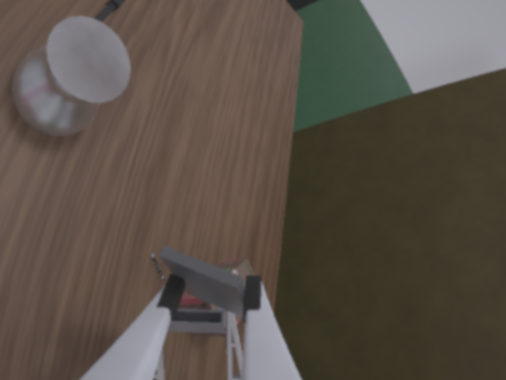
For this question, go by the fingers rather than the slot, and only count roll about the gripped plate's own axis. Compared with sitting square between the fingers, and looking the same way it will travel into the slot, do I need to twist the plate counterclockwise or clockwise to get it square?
counterclockwise

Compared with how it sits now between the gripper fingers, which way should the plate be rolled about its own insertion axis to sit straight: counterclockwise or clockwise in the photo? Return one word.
counterclockwise

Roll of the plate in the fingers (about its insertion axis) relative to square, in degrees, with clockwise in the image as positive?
22°

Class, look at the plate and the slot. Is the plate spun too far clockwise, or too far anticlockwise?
clockwise

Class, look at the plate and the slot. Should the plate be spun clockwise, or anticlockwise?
anticlockwise

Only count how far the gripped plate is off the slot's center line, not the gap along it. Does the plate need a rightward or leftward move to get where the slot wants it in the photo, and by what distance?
Leftward, 20 mm

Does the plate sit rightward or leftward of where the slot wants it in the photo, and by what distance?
Rightward, 20 mm

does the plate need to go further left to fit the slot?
yes

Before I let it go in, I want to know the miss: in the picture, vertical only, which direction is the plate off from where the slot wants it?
Up
